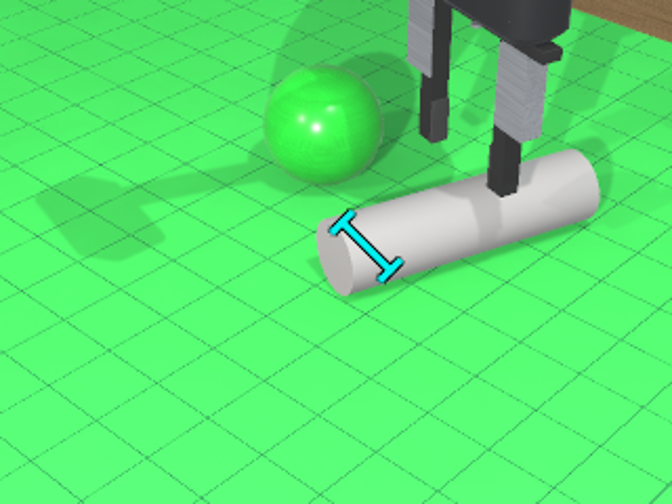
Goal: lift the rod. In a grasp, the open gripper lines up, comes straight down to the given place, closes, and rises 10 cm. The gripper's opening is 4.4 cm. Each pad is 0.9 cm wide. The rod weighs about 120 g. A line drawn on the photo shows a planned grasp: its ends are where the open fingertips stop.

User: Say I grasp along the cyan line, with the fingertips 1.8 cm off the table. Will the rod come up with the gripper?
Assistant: Yes.
